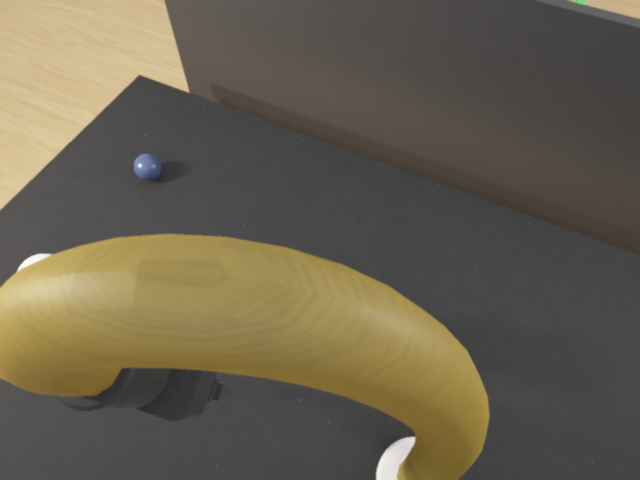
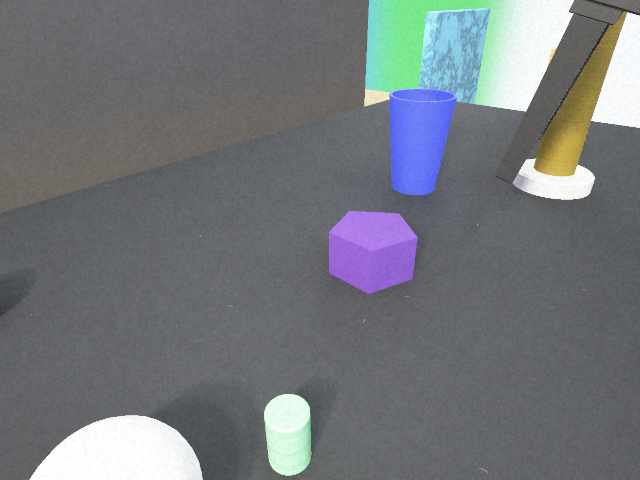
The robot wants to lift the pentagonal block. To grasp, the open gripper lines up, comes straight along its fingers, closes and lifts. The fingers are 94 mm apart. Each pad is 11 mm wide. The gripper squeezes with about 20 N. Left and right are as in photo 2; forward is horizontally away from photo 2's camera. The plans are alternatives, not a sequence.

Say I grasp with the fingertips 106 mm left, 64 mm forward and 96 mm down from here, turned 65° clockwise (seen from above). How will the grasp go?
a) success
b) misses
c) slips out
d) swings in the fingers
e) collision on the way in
a

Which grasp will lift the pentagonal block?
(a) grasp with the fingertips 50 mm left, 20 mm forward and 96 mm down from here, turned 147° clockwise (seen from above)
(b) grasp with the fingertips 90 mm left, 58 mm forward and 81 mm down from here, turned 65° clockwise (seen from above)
(b)

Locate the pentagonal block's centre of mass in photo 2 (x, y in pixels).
(371, 248)

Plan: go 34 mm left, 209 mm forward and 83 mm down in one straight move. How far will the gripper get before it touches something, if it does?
About 160 mm

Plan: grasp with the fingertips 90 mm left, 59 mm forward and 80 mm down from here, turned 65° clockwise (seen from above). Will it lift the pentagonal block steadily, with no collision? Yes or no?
Yes

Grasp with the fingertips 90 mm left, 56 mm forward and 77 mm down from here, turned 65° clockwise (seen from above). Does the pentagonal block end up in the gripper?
Yes
